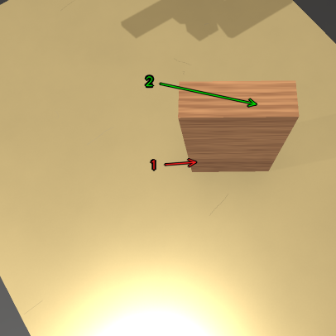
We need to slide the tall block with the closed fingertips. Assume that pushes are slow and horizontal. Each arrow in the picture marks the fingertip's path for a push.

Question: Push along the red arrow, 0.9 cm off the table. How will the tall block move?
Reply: It slides along with almost no turn.

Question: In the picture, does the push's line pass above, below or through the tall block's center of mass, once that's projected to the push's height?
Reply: Through it

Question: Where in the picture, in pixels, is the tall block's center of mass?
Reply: (233, 135)

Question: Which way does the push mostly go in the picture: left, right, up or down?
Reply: right

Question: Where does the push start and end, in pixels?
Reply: From (165, 164) to (195, 162)
